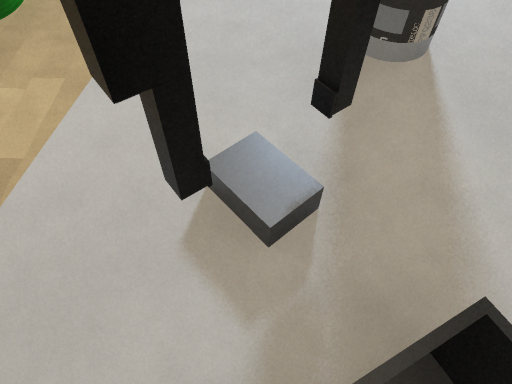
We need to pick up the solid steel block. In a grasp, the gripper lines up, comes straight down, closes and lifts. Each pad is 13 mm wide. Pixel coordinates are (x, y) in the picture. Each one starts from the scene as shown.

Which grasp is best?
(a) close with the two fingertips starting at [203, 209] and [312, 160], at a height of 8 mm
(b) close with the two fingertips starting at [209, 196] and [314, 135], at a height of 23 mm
(a)
